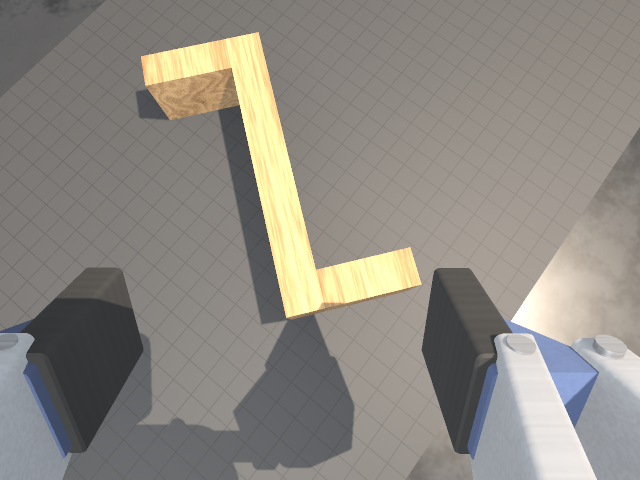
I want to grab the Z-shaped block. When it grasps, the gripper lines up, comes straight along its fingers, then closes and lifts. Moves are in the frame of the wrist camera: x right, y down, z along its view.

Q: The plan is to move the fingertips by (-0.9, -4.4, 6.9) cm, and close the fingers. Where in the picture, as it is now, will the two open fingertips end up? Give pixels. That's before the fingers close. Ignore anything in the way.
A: (190, 179) and (360, 179)

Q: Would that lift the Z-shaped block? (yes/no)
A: yes

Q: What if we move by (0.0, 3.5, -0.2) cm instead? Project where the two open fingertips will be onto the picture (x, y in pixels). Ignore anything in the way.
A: (131, 456) and (428, 457)

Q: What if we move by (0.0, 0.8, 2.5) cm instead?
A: (172, 323) and (404, 323)

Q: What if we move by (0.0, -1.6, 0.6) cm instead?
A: (146, 247) and (420, 247)

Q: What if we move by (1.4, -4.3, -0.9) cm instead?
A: (176, 128) and (499, 128)
